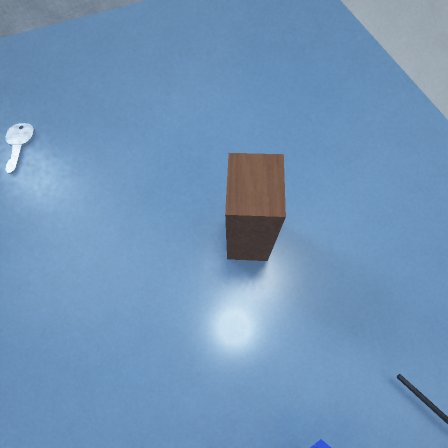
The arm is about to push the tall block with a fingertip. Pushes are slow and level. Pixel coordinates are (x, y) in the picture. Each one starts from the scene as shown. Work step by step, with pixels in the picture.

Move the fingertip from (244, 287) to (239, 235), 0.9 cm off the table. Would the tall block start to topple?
Center of mass: (251, 215)
The push is 0.9 cm up, and the edge of the base is 1.7 cm past the center of mass.
Tipping takes table friction over about 1.9, and most tables have less.
Answer: No

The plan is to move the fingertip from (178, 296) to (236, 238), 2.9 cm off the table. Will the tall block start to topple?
Center of mass: (251, 215)
The push is 2.9 cm up, and the edge of the base is 2.2 cm past the center of mass.
Tipping takes table friction over about 0.8, and most tables have less.
Answer: No

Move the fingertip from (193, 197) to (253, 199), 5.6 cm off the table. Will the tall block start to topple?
Center of mass: (251, 215)
The push is 5.6 cm up, and the edge of the base is 1.4 cm past the center of mass.
Tipping takes table friction over about 0.2, and most tables have more.
Answer: Yes

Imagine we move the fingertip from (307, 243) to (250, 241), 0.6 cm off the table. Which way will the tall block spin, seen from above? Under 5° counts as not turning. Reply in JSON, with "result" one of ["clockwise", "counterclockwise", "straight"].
Center of mass: (251, 215)
Looking along the push, its line passes 0.6 cm left of the center of mass.
Pushing on the left turns it clockwise.
Answer: {"result": "clockwise"}

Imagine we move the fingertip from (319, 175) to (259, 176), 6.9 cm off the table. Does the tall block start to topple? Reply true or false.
Center of mass: (251, 215)
The push is 6.9 cm up, and the edge of the base is 1.6 cm past the center of mass.
Tipping takes table friction over about 0.2, and most tables have more.
Answer: true
